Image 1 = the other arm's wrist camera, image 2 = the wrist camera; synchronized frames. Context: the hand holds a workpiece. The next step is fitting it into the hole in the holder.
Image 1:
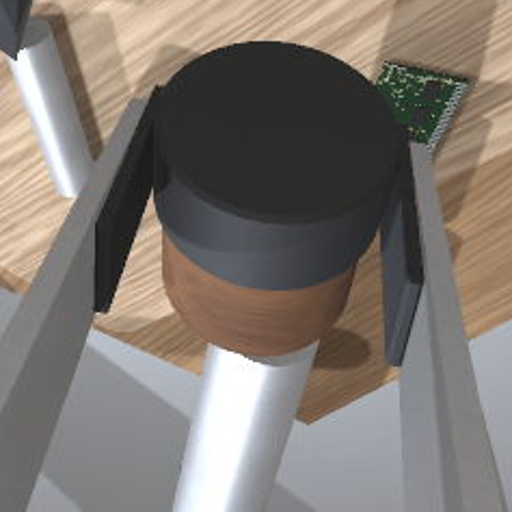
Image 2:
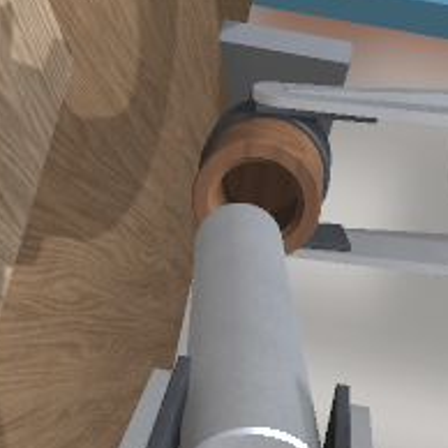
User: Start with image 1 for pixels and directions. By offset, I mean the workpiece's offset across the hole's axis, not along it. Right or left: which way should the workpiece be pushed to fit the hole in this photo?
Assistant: It should be pushed to the left.
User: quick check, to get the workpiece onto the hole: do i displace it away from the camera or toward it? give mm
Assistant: toward the camera, 1.6 mm
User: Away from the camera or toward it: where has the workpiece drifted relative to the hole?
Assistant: Away from it
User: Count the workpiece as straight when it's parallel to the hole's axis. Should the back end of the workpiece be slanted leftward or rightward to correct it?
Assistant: It should be slanted rightward.
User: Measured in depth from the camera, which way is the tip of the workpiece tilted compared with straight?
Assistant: Away from the camera
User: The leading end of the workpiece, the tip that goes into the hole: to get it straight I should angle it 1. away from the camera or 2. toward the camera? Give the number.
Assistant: 2
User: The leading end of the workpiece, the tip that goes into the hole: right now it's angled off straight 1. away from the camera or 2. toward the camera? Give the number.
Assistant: 1
